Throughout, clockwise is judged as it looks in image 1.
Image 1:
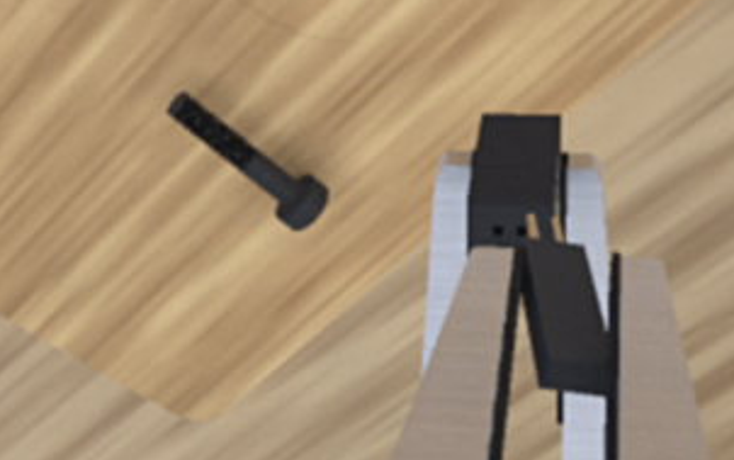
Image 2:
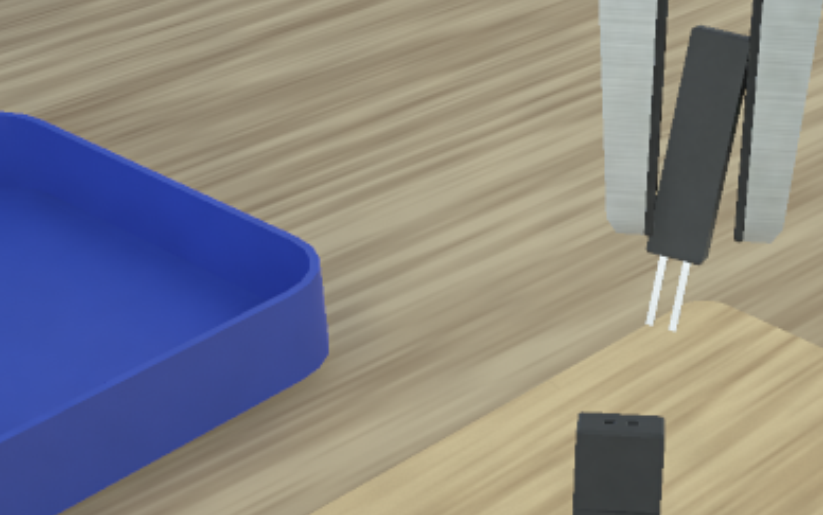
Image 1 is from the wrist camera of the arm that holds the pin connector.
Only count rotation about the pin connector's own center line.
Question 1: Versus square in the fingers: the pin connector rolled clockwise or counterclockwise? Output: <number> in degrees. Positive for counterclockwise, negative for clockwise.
-9.3

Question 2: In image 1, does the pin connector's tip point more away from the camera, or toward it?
away
